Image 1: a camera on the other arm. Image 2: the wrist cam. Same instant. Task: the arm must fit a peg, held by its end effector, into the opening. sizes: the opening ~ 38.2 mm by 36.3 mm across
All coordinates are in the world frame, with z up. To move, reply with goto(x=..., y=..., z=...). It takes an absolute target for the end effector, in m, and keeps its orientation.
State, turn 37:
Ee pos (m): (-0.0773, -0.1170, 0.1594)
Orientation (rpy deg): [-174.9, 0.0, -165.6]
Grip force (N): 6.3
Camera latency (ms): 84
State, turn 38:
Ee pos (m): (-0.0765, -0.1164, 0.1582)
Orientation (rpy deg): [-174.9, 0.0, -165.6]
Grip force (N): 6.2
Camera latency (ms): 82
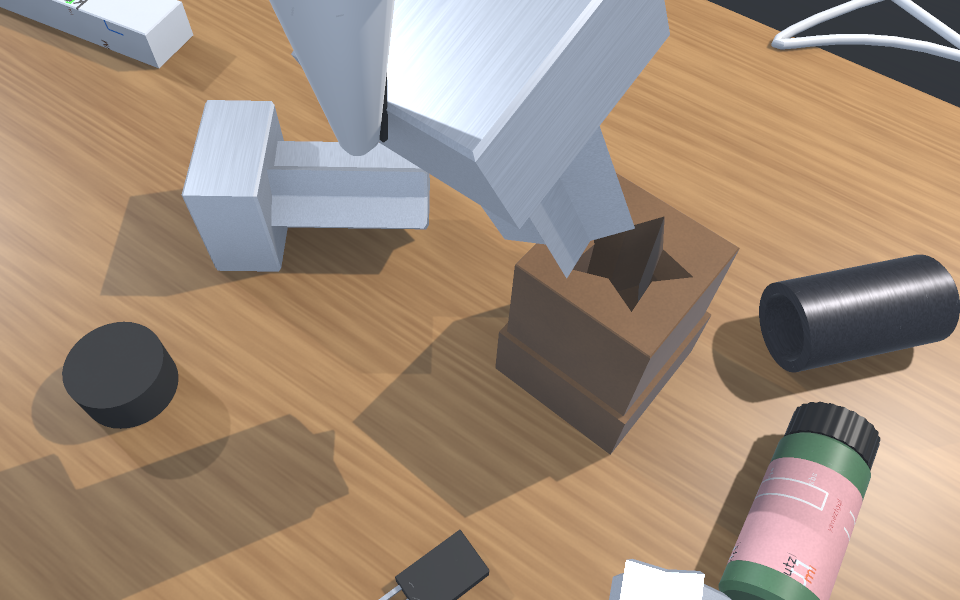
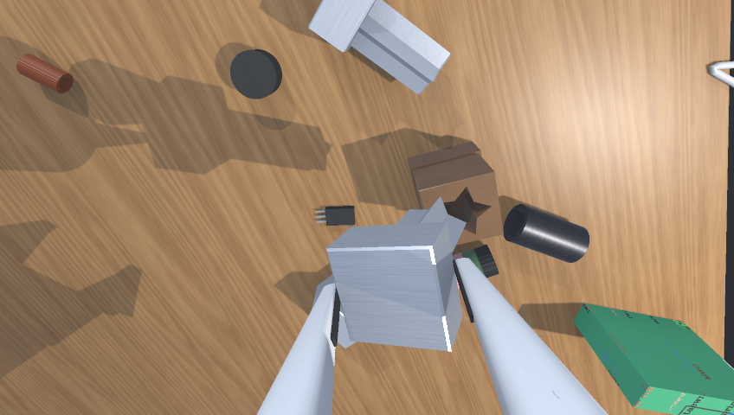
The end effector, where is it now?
(-0.0765, -0.1164, 0.1582)

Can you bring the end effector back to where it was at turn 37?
goto(x=-0.0773, y=-0.1170, z=0.1594)

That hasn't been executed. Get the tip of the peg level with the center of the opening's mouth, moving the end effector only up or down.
goto(x=-0.0765, y=-0.1164, z=0.1303)
